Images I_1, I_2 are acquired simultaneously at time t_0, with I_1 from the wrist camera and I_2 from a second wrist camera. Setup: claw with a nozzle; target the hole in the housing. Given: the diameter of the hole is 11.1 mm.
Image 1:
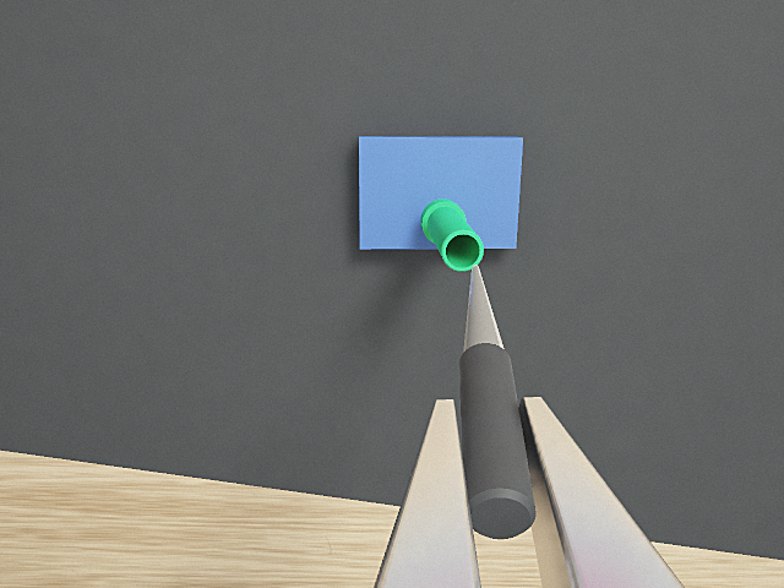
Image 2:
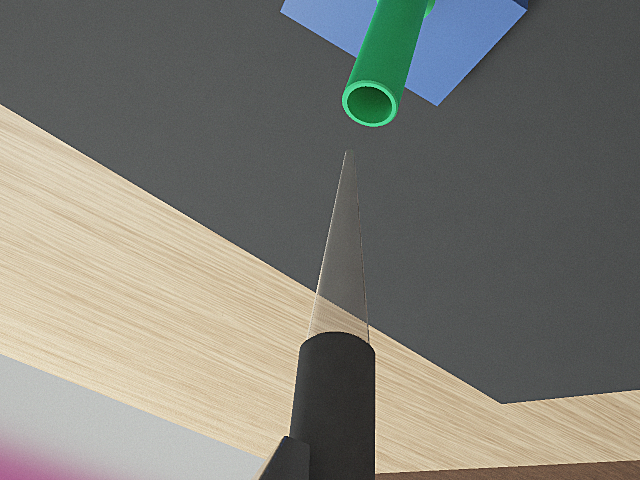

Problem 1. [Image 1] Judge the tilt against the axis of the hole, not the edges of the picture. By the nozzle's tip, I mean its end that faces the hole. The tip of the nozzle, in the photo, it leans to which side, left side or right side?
right
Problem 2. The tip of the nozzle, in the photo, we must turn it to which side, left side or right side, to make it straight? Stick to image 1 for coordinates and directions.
left
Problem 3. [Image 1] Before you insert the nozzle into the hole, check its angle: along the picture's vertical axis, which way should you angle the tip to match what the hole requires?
Down
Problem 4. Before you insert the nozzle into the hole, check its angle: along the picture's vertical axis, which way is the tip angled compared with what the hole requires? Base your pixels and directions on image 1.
Up
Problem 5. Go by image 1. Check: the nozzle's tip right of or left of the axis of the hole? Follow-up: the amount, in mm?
1.1 mm right
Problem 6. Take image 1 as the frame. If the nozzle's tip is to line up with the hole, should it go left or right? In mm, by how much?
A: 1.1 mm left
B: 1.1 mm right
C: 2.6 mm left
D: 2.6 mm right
A
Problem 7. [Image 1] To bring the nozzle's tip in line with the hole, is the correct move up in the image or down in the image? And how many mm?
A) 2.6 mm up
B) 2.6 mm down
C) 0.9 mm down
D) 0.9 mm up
D
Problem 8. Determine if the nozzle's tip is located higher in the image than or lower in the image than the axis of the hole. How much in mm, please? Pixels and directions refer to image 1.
0.9 mm lower
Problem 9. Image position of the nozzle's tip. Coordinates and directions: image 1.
[475, 267]
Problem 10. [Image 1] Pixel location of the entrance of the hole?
[462, 251]
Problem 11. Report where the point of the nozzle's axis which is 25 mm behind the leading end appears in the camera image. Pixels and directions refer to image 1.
[479, 309]
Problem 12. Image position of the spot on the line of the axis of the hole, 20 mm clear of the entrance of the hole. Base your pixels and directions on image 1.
[472, 266]
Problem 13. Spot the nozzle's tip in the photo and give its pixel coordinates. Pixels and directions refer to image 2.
[349, 152]
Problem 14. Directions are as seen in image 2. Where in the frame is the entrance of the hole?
[369, 105]
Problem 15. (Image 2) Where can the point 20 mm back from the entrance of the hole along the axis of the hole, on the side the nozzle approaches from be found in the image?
[349, 164]
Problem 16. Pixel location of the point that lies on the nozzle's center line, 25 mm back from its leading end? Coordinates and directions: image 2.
[344, 235]
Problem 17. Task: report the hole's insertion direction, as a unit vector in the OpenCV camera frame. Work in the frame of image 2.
[0.27, -0.79, 0.55]
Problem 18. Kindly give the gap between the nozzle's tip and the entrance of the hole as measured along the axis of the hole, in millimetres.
17.8
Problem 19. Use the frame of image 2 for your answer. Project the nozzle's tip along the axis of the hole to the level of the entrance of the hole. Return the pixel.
[367, 100]
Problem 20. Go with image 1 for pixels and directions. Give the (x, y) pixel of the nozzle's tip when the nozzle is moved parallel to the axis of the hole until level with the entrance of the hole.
[466, 253]
